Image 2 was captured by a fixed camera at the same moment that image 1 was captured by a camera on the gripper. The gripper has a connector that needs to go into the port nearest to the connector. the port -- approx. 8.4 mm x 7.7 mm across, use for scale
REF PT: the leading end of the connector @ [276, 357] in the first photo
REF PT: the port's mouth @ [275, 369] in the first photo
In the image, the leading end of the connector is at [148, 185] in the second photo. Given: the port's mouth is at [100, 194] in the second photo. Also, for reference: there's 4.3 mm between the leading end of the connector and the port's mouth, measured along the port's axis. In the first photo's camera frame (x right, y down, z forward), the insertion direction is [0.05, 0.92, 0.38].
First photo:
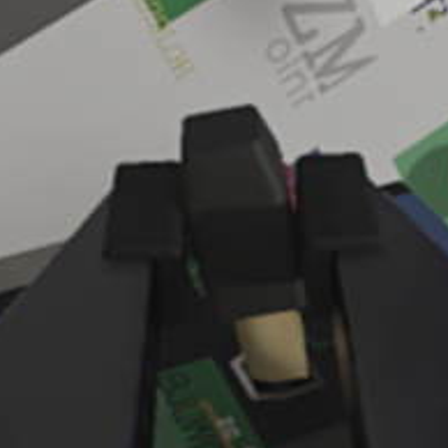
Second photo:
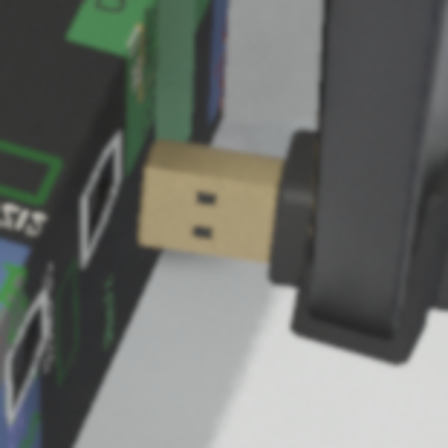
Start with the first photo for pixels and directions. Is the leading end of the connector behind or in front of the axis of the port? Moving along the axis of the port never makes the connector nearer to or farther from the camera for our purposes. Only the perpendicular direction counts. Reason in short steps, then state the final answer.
The first photo: leading end at [276, 357], port at [275, 369]
The second photo: leading end at [148, 185], port at [100, 194]
Let g be the gap along the axis, d the offset away from the first photo's camera, and s the offset to the right in the first photo
s ≈ 0.3 mm
In the first photo it looks 1.4 mm out along the axis: 0.73 g + 0.68 d = 1.4
In the second photo it looks -2.0 mm across the axis (down is positive): 0.86 d + 0.52 s = -2.0
Solving: g = 4.3 mm, d = -2.5 mm
Answer: in front
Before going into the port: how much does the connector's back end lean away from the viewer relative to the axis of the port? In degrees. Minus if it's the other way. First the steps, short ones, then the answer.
If it were straight, the connector would be seen about 48° from end-on
It's seen about 45° from end-on
Its back end leans 48 - 45 = 3° toward the viewer, so its leading end points away from the viewer
Answer: -3
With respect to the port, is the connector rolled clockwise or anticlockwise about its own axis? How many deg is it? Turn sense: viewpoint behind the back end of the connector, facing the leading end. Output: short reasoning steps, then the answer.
Across its leading end, its midline runs from [248, 362] to [305, 353]
Matched to the port, that would run from [251, 370] to [302, 345]
So it's rolled about 21° clockwise
Answer: 21 degrees clockwise
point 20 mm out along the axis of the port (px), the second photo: [310, 257]
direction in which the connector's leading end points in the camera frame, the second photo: [-0.98, -0.16, 0.09]
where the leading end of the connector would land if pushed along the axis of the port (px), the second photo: [103, 171]
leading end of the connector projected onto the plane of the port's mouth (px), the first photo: [277, 383]
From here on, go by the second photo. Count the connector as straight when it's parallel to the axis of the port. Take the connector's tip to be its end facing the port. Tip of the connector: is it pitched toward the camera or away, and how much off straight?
Toward, 6°
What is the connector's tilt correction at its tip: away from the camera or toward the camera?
The tip needs 6° away from the camera.
